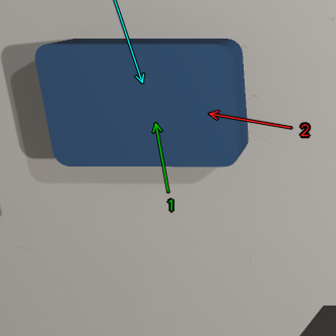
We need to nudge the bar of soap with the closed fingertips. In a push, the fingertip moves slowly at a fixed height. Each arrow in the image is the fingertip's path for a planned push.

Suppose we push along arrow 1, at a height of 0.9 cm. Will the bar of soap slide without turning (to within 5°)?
Yes
